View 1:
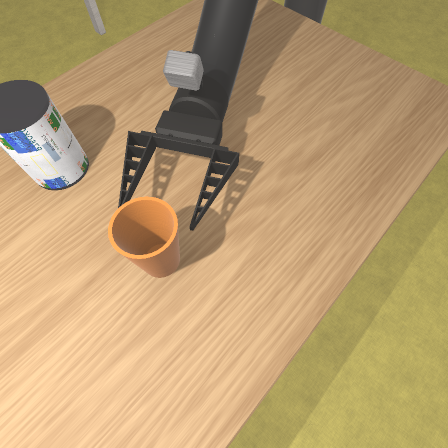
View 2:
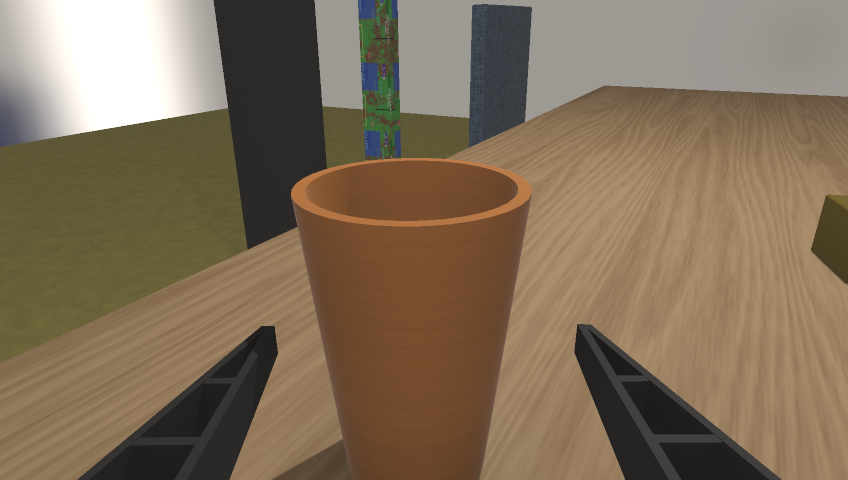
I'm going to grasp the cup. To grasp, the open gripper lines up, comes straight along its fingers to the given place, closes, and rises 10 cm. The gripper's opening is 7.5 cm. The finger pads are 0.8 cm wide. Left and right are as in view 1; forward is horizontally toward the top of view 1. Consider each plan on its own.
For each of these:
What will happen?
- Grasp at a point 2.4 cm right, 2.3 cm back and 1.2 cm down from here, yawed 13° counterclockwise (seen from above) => A finger hits the cup on the way in.
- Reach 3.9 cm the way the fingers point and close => It's held firmly, and lifts cleanly.
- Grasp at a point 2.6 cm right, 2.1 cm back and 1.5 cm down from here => A finger hits the cup on the way in.
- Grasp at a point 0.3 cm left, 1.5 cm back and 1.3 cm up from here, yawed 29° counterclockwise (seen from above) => It's held firmly, and lifts cleanly.
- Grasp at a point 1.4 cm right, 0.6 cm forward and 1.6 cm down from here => The fingers miss it, and close on air.
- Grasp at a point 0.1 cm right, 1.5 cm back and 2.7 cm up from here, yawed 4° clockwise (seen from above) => It's held firmly, and lifts cleanly.
